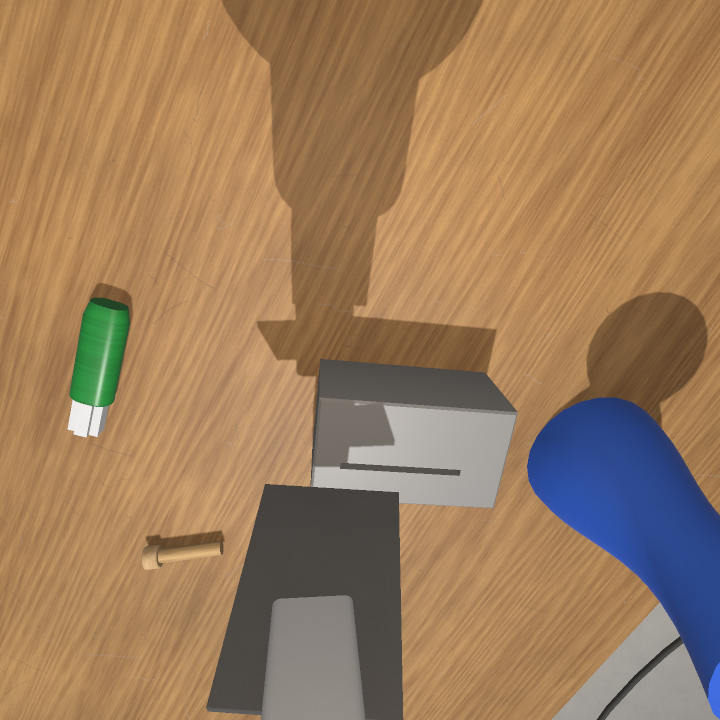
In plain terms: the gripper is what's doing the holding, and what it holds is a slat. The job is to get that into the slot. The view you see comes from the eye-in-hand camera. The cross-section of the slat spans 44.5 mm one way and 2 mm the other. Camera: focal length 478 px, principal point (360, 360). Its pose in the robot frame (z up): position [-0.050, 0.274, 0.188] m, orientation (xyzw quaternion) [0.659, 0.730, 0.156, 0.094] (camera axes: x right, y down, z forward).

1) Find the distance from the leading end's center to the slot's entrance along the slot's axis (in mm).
15.4 mm

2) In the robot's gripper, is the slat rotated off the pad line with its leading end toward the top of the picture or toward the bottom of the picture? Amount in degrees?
Up, 20 deg

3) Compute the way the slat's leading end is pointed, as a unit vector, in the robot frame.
[-0.28, 0.08, -0.96]

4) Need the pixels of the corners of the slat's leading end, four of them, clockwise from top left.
(265, 483), (398, 491), (398, 495), (265, 487)

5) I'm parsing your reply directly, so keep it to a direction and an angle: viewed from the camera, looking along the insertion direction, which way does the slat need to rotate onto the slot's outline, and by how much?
clockwise 5°

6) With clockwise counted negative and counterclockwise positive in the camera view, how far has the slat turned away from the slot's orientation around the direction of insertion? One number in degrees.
+5°

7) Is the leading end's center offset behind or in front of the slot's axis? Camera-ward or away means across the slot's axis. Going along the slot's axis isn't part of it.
In front

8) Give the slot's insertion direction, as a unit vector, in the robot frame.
[0.00, 0.00, -1.00]

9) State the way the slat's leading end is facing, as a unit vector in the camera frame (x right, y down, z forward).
[0.05, -0.59, 0.81]

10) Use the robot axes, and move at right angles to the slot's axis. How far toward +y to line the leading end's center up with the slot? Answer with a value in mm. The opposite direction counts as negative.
25.8

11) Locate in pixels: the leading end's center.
(331, 489)

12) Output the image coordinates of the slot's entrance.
(401, 469)

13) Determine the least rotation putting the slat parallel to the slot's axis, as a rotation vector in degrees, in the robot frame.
[-5, -16, 0]

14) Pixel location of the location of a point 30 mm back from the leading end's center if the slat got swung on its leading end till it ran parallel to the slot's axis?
(333, 555)

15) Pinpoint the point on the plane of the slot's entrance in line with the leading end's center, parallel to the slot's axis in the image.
(331, 463)

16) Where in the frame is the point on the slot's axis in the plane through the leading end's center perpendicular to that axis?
(407, 495)

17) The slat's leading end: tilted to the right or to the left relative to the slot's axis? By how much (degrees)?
Right, 9 deg

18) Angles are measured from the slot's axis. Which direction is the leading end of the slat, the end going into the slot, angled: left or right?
right

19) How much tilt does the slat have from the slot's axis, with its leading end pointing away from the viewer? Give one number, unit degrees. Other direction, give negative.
-15

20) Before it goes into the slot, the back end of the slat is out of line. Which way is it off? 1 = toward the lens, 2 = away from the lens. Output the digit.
2

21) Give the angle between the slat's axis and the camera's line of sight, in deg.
52 deg

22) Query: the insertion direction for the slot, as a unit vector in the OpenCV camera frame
[-0.07, -0.35, 0.93]

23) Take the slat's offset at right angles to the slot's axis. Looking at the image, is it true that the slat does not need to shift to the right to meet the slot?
No

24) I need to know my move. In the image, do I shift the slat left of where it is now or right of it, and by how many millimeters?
Right of it, 25.0 mm
